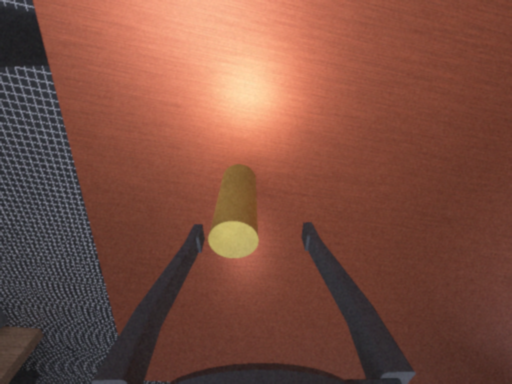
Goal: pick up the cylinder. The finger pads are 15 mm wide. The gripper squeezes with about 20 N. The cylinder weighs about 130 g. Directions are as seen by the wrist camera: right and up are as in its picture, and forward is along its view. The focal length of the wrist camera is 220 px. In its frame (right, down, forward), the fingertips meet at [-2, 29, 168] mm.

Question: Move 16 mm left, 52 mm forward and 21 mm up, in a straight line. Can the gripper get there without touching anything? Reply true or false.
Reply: true

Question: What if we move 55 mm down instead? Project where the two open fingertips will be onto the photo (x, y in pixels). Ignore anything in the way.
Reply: [203, 303] and [302, 301]

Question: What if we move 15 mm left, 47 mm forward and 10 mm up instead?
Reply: [199, 212] and [276, 210]

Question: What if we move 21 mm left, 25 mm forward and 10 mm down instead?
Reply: [186, 237] and [272, 236]

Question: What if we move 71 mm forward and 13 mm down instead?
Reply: [219, 231] and [288, 230]
